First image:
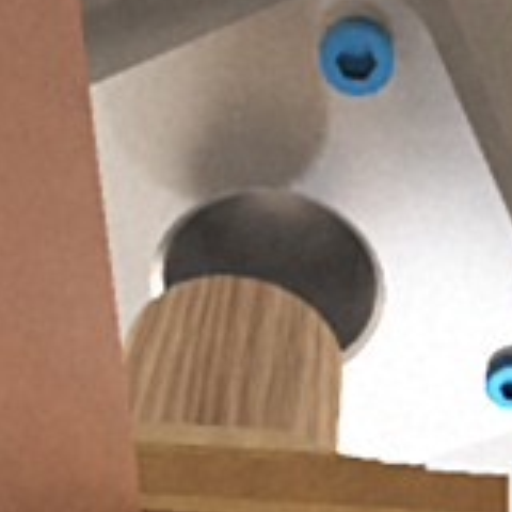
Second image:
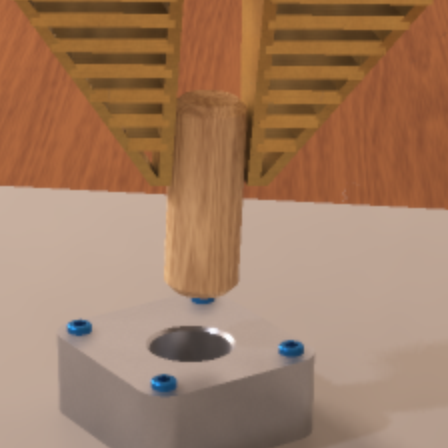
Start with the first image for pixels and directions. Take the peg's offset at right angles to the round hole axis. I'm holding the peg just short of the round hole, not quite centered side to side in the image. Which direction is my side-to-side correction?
Rightward.

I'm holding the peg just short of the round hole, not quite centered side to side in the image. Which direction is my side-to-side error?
Leftward.

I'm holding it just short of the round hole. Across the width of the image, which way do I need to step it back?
To the right.

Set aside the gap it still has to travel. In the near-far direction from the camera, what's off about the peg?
It's too near the camera.

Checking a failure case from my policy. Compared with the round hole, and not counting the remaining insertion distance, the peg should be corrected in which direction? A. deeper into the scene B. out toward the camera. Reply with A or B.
A

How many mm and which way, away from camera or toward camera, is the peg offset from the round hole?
2.2 mm toward the camera.
